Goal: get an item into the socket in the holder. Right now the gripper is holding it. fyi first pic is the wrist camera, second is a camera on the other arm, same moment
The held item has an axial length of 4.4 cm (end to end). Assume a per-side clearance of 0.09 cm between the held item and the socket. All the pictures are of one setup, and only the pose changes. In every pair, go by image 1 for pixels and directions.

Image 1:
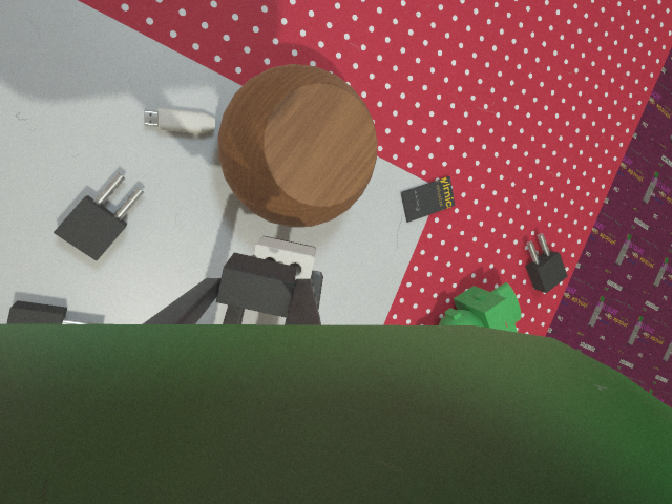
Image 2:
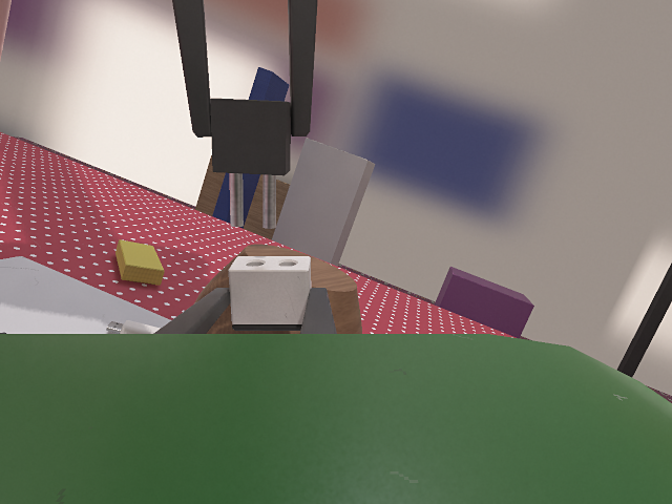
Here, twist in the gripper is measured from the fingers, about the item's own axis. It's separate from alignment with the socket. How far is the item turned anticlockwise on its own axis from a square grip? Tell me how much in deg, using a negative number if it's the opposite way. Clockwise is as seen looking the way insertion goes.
-14

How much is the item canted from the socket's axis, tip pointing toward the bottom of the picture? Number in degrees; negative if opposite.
0

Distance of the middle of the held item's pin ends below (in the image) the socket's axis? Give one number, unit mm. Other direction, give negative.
-5.0

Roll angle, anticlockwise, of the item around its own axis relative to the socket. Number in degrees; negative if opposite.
-2
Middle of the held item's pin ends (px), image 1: (266, 263)
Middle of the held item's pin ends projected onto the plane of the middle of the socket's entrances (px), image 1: (269, 256)

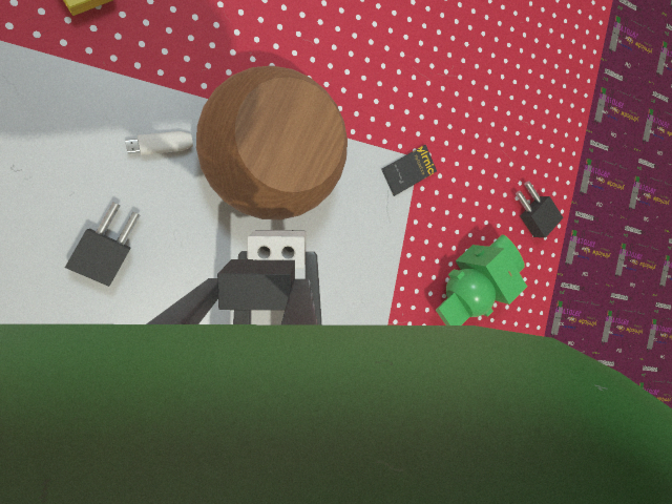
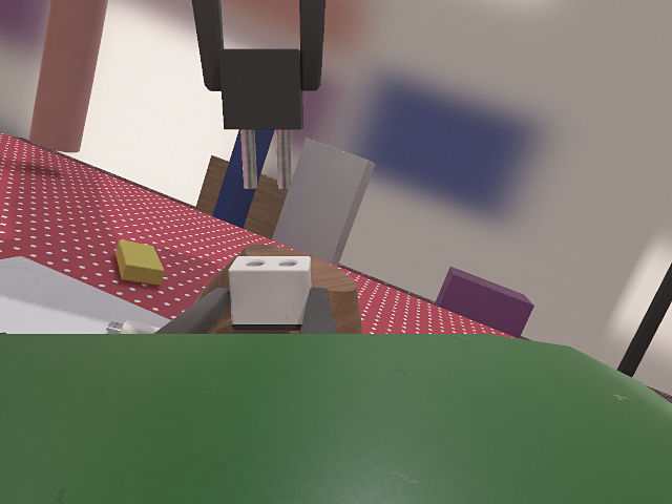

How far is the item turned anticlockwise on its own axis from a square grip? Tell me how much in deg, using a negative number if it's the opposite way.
0

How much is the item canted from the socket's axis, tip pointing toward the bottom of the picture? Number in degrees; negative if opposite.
0

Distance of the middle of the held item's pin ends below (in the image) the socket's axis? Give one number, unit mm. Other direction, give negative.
0.0

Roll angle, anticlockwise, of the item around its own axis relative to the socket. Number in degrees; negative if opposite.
0
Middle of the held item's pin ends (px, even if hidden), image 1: (269, 264)
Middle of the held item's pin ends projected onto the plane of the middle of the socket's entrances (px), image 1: (275, 252)
